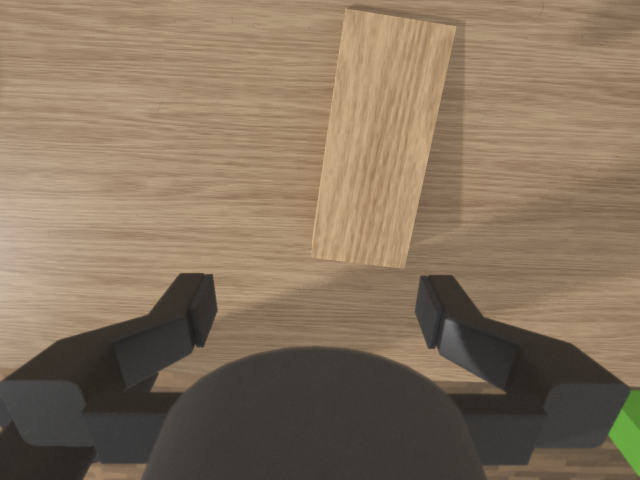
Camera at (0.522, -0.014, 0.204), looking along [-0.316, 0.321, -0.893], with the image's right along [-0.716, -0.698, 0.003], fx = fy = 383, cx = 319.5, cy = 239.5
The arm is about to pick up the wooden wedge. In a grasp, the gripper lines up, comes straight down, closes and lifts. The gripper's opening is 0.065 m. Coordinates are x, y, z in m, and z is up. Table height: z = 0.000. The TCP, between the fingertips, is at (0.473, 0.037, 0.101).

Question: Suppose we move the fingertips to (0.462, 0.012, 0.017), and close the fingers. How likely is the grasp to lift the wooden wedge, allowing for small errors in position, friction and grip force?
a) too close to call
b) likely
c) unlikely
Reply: a

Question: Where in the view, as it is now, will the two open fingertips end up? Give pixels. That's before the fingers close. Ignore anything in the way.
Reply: (302, 179) and (430, 180)

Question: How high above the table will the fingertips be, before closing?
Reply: 0.017 m
